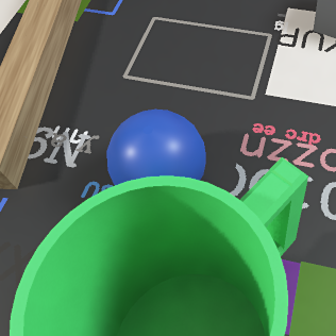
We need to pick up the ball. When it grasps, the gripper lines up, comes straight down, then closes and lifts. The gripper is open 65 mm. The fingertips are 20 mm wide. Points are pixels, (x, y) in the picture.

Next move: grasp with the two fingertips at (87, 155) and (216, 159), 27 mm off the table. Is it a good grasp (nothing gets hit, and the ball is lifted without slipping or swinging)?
Yes.
